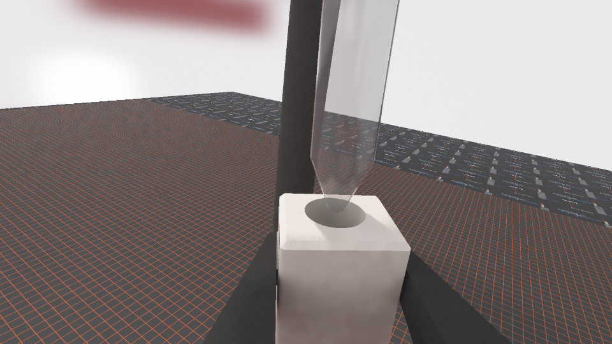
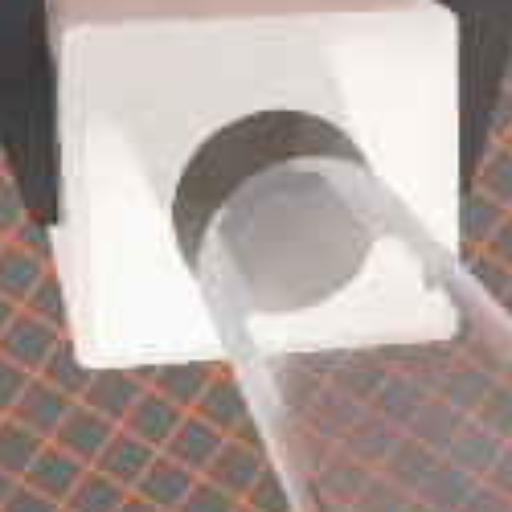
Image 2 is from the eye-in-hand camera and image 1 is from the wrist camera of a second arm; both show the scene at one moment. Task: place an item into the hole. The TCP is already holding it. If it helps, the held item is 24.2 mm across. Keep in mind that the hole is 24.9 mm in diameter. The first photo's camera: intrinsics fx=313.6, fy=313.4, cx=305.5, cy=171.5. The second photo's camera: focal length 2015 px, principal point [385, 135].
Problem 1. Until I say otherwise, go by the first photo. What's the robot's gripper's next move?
It's lined up and straight, so guide it straight in.
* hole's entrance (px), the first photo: [334, 211]
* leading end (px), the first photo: [335, 208]
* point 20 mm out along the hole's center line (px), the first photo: [340, 165]
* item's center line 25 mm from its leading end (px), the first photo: [342, 150]
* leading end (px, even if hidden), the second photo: [277, 216]
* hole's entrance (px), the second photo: [277, 213]
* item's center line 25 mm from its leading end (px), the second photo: [316, 276]
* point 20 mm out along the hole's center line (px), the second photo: [308, 259]
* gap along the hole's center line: 1 mm
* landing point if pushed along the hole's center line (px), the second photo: [276, 213]
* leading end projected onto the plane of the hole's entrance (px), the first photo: [335, 211]
